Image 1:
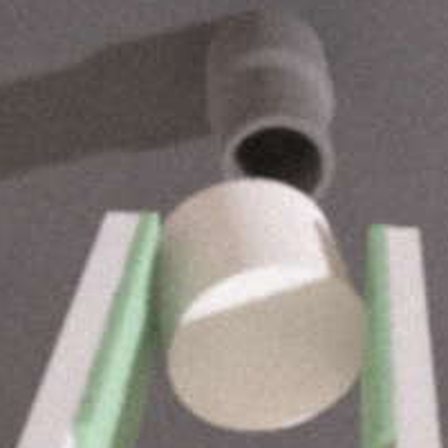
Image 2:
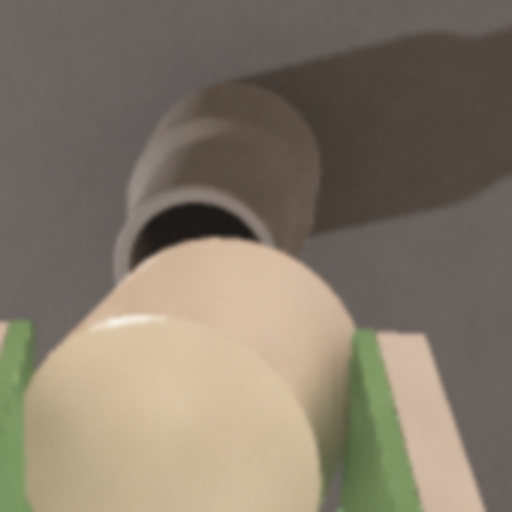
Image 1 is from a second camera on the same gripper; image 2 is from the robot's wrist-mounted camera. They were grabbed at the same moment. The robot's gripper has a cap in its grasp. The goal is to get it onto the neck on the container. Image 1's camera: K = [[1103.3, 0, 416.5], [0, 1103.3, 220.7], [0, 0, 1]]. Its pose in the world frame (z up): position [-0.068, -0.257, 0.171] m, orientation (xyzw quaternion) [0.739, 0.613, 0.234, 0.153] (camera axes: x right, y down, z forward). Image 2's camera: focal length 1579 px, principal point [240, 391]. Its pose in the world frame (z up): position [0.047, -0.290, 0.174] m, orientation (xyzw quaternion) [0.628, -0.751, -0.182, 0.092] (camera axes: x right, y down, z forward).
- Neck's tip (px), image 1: [276, 168]
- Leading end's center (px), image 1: [241, 258]
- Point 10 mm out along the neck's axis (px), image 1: [280, 204]
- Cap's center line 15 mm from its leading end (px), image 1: [266, 333]
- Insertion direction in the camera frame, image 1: [-0.16, -0.51, 0.84]
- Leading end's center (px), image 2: [230, 370]
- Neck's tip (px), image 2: [197, 269]
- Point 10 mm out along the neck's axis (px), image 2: [184, 306]
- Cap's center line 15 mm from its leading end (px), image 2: [178, 446]
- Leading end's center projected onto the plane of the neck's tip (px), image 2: [254, 275]
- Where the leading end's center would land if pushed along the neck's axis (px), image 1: [238, 166]

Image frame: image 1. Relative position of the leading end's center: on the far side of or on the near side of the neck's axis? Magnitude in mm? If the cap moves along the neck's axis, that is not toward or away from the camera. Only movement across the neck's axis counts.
Near side, 1 mm

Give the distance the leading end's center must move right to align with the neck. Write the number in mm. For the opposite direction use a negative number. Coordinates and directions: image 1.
5

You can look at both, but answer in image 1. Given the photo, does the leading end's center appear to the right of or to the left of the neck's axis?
Left
